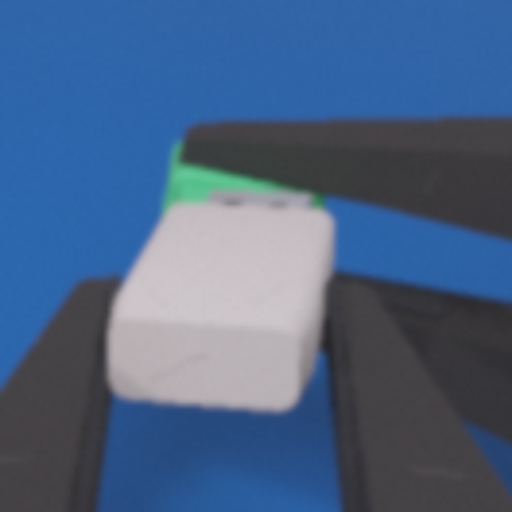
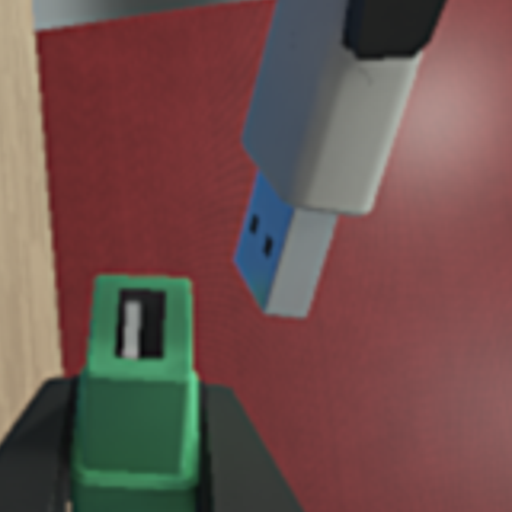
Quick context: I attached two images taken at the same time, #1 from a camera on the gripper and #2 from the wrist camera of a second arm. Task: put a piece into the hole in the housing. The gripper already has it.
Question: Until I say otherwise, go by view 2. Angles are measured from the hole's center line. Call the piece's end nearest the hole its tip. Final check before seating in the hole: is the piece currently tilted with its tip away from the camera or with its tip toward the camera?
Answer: It is tilted with its tip 10° toward the camera.

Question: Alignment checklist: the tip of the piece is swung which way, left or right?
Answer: left

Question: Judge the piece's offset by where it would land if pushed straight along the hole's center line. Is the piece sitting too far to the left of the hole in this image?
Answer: No

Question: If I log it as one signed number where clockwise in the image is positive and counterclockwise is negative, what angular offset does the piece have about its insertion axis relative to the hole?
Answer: -10°

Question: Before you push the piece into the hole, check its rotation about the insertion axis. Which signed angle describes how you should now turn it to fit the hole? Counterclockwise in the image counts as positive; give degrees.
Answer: -10°
